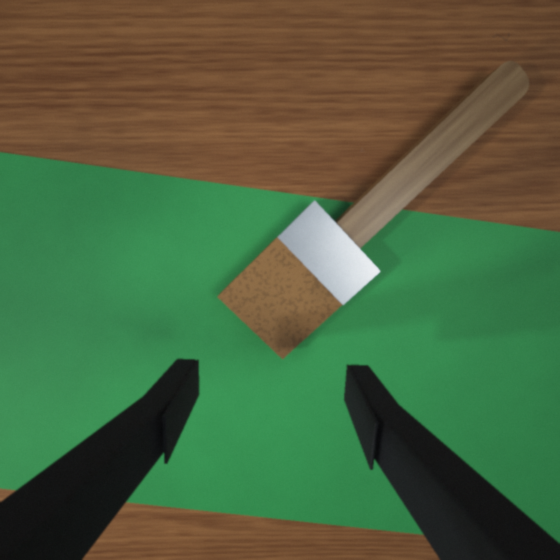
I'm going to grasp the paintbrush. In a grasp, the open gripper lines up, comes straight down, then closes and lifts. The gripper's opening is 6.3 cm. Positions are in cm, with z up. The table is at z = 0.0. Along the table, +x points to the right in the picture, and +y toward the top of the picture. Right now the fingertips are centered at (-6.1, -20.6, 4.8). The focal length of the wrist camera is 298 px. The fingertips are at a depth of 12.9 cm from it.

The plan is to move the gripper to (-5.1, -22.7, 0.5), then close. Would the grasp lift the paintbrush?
No.

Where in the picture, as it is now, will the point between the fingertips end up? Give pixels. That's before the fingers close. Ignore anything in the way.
(289, 375)
